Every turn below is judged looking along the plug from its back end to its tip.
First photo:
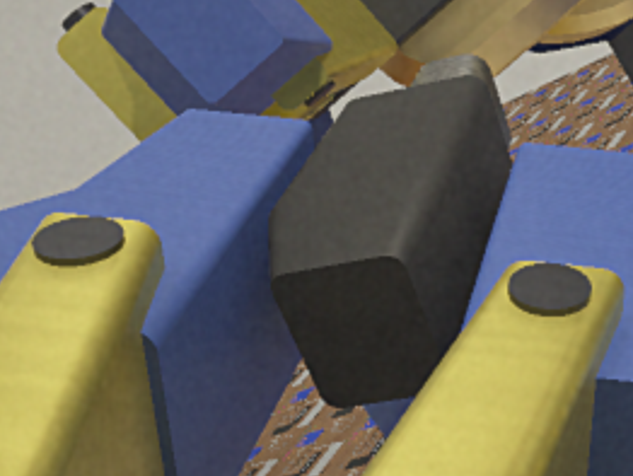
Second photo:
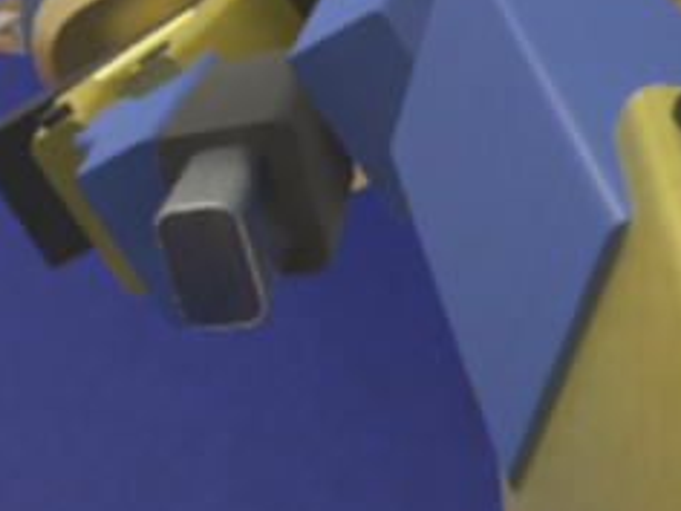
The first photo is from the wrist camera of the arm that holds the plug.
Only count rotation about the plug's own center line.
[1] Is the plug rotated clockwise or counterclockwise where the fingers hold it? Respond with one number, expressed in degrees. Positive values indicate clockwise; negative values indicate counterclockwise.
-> -18.3
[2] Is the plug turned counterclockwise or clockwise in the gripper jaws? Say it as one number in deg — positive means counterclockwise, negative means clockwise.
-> 18.3
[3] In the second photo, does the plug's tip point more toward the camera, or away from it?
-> toward
